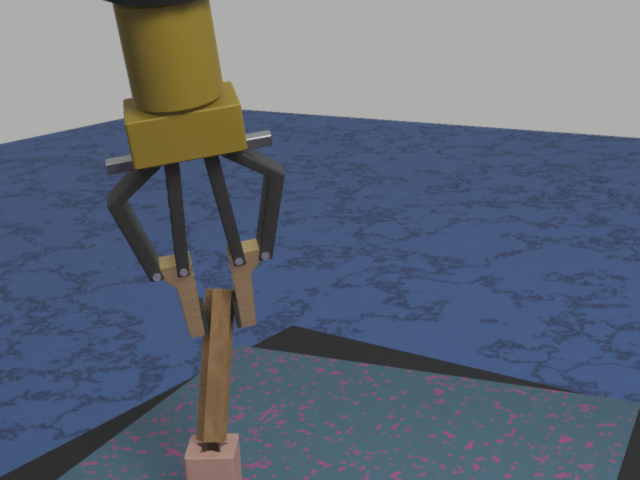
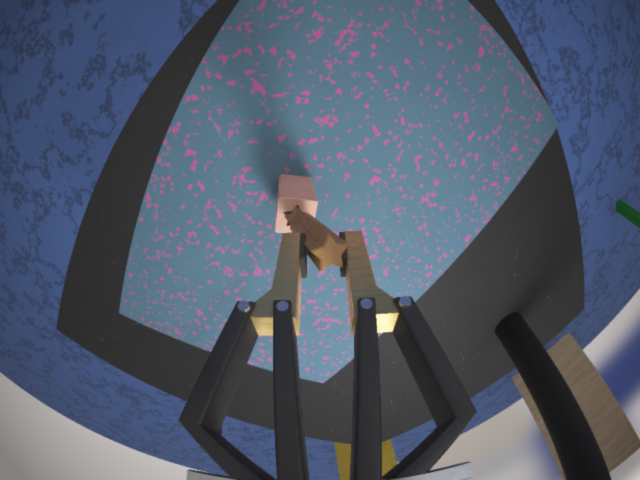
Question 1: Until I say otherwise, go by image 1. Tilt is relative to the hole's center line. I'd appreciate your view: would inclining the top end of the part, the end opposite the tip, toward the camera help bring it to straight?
Yes
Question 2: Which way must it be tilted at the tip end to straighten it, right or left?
right
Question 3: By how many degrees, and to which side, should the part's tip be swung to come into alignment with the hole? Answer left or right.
9 degrees, right
